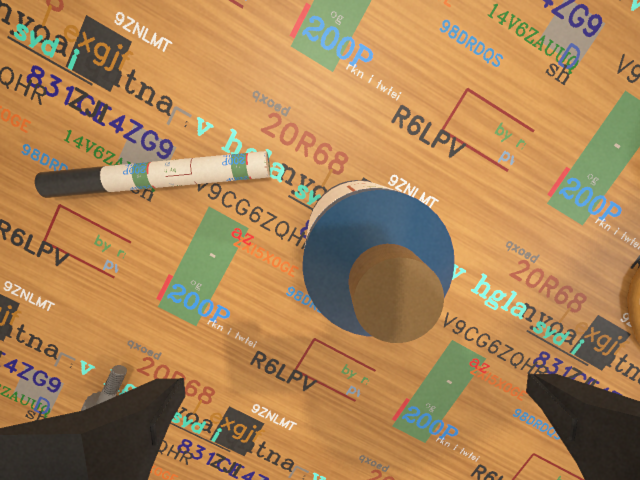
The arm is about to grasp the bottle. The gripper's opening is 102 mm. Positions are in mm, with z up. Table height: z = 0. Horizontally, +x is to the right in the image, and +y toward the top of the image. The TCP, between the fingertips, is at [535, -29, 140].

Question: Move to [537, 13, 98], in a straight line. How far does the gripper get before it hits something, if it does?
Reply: All the way

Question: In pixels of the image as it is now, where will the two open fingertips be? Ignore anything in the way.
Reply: [221, 223] and [484, 220]
